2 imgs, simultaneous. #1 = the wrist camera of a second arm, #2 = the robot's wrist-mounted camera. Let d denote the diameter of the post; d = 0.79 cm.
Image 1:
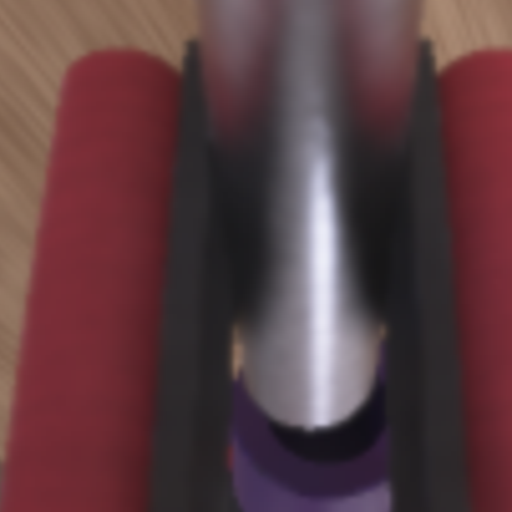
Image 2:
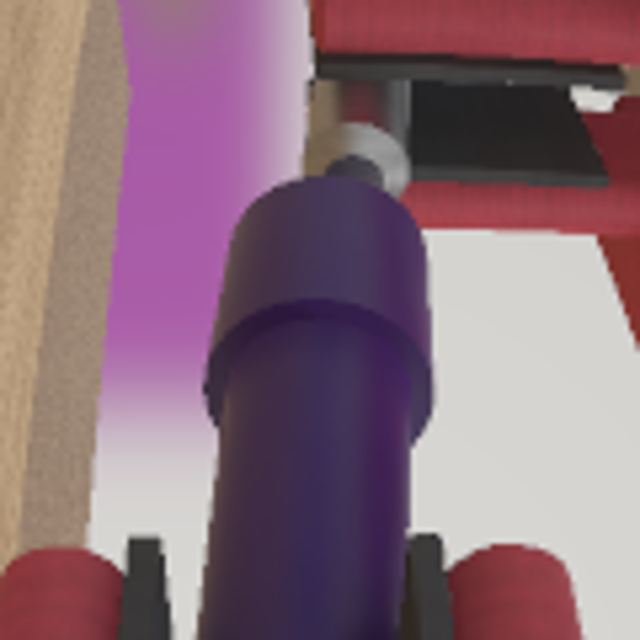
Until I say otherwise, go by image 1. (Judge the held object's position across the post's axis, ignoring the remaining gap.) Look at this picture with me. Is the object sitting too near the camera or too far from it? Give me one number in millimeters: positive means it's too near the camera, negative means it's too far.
-1.3 mm
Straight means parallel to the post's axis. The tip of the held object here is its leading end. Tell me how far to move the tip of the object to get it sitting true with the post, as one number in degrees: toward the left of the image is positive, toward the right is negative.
2.3°
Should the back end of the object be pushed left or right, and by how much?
Right, 2.3°
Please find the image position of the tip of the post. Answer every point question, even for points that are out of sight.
(309, 375)
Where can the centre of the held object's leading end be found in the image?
(327, 405)
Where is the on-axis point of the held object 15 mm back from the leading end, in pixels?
(316, 473)
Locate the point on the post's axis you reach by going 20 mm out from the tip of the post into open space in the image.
(309, 470)
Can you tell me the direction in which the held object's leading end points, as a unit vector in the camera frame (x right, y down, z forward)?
[0.04, -0.50, -0.87]
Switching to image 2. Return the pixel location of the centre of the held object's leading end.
(328, 259)
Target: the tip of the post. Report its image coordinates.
(353, 181)
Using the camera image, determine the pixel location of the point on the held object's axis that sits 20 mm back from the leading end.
(315, 446)
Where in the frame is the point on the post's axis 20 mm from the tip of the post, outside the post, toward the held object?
(339, 344)
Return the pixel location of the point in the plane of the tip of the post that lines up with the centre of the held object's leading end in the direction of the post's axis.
(335, 194)
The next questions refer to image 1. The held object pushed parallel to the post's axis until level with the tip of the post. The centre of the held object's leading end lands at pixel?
(329, 355)
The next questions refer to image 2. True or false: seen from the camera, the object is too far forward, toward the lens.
False
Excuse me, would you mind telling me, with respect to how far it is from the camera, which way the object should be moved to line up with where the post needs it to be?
Nearer the camera
